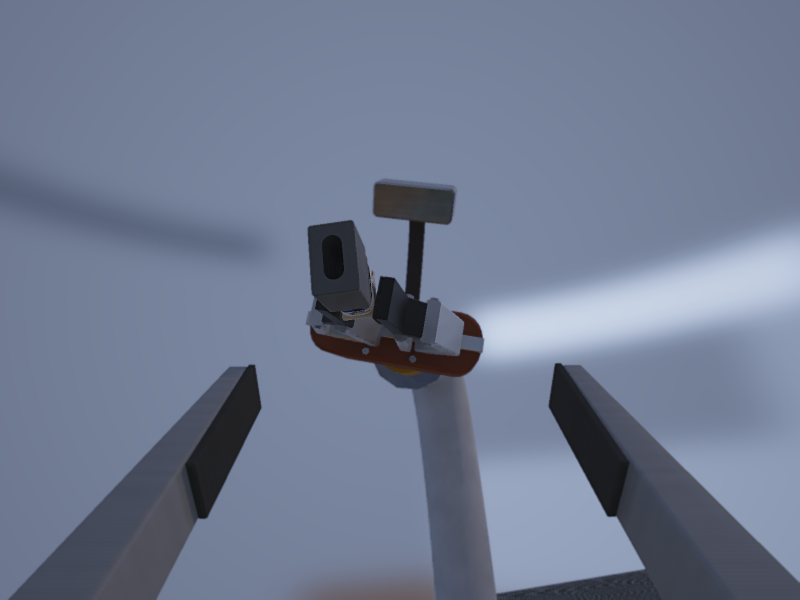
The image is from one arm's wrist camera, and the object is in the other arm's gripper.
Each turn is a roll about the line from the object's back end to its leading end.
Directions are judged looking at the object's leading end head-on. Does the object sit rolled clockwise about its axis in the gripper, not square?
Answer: no
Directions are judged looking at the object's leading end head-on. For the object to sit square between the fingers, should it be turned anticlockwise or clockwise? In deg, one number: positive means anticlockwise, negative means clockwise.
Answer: -16.9
